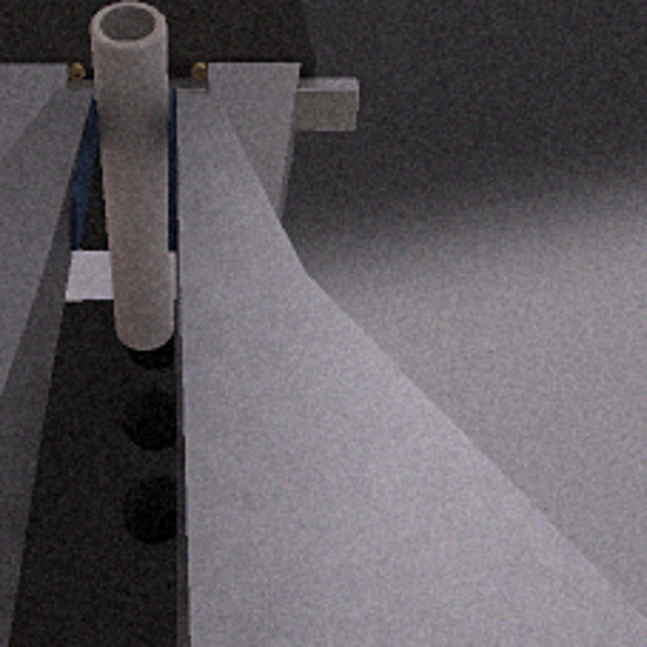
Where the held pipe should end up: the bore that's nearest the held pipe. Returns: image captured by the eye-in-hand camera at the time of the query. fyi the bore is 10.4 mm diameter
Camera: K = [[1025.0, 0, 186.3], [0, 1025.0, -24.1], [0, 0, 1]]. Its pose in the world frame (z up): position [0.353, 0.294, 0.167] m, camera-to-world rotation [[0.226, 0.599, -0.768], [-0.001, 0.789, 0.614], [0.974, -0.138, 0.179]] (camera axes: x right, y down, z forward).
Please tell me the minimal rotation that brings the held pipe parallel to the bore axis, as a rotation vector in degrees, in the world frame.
[-1, 0, 2]
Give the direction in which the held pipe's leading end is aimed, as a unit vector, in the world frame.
[0.02, 1.00, 0.01]
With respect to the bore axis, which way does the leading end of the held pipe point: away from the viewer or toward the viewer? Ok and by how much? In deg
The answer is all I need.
1 deg toward
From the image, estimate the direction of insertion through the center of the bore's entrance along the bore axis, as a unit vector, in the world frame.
[-0.01, 1.00, -0.02]
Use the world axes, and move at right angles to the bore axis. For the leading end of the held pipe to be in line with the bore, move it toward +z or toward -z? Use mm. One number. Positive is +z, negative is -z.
1.8
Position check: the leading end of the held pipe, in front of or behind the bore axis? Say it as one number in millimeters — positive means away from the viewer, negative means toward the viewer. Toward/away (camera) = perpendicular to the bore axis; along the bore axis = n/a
-1.4
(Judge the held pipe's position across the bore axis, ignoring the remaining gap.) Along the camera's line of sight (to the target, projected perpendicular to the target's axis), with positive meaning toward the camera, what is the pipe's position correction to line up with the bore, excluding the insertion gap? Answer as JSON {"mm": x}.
{"mm": -1.4}
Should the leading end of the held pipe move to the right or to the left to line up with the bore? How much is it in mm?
1.5 mm right
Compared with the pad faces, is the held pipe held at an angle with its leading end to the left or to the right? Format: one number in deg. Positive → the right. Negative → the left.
2
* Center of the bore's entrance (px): (153, 341)
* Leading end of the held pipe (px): (145, 324)
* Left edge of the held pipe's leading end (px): (115, 325)
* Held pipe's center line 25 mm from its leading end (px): (139, 229)
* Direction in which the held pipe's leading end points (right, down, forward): [0.01, 0.80, 0.60]
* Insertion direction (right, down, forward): [-0.02, 0.79, 0.62]
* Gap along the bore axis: 7.3 mm
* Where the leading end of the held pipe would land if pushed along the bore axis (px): (145, 348)
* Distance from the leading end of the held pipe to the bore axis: 2.0 mm
